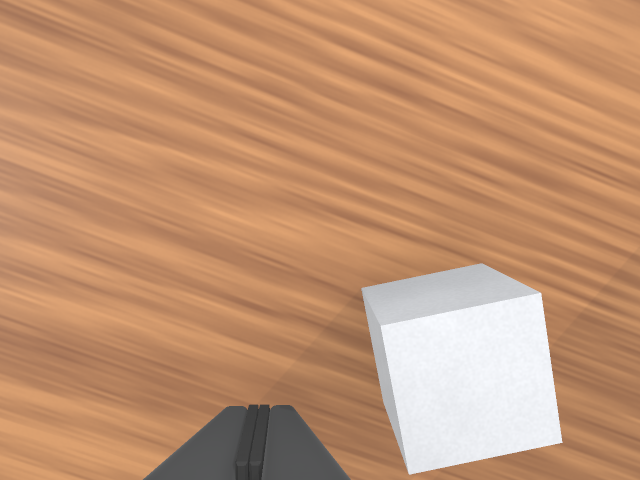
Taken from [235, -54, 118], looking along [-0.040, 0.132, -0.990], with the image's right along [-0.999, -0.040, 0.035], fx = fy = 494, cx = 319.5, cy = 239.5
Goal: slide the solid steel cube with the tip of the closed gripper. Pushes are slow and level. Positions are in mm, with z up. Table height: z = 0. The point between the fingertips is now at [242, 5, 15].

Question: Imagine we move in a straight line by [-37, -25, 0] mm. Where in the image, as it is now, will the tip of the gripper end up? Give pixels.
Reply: [432, 337]

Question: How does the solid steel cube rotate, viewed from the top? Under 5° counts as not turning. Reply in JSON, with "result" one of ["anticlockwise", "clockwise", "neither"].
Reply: {"result": "clockwise"}
